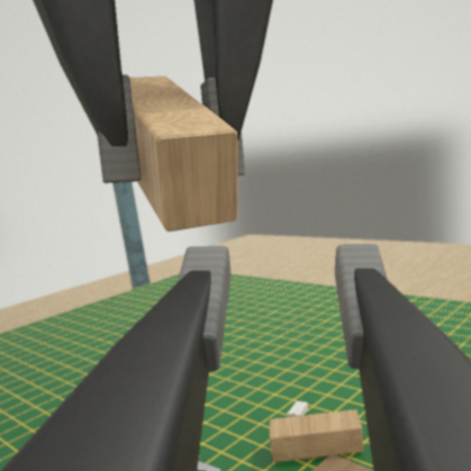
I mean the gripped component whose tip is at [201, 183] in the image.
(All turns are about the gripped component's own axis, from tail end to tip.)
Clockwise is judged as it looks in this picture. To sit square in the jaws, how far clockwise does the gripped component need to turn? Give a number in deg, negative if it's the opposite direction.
4
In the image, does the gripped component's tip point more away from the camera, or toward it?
toward
